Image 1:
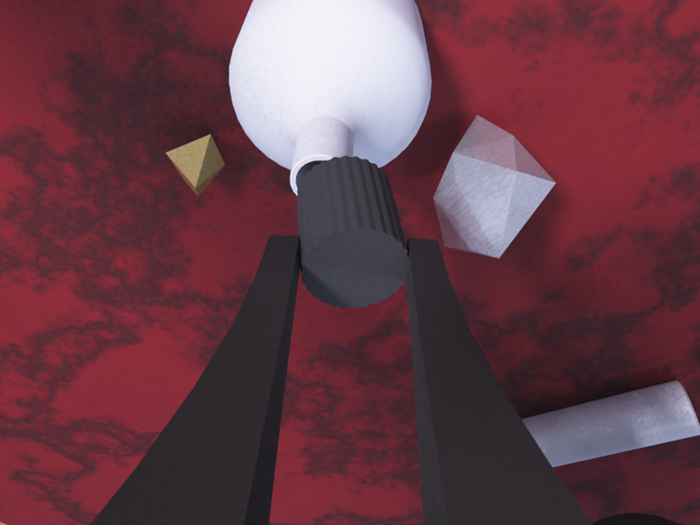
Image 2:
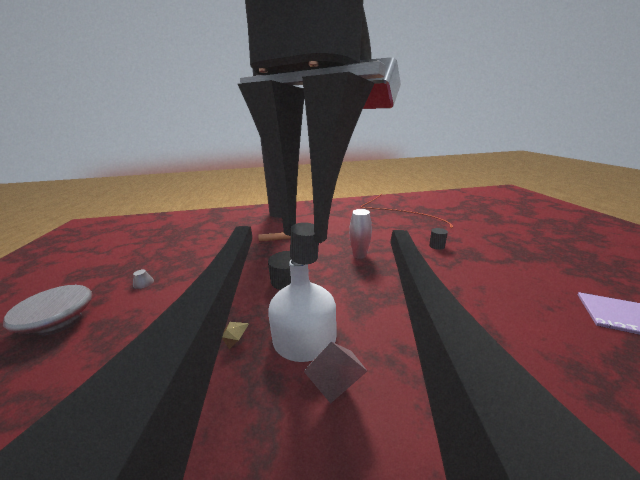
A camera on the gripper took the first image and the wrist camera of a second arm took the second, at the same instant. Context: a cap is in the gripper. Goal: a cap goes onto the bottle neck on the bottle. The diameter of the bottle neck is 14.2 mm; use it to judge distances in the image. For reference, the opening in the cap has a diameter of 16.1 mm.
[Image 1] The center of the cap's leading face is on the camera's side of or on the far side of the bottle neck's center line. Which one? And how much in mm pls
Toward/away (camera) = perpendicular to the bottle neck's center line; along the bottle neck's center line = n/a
camera's side, 0.5 mm
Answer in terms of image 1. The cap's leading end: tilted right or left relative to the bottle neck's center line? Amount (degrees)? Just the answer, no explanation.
left, 7.0°
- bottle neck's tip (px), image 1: [321, 182]
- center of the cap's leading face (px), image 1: [344, 196]
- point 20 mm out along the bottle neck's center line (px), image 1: [315, 239]
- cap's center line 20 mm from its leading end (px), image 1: [353, 257]
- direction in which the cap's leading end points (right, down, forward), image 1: [-0.10, -0.67, 0.73]
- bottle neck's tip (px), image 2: [298, 261]
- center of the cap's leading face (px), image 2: [303, 256]
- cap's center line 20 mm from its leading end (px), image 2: [305, 233]
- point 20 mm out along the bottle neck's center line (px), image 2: [296, 238]
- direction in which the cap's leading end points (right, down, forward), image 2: [-0.07, 0.87, 0.49]
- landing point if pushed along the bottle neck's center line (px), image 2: [304, 263]
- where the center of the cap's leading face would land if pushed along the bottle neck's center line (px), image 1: [344, 182]
